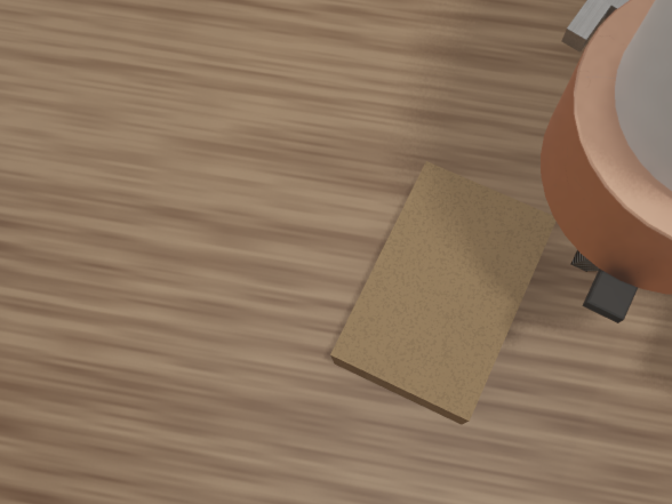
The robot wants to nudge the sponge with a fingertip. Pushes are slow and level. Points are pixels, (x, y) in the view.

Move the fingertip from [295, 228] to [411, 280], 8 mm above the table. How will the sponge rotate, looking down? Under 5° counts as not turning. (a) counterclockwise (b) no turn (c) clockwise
b
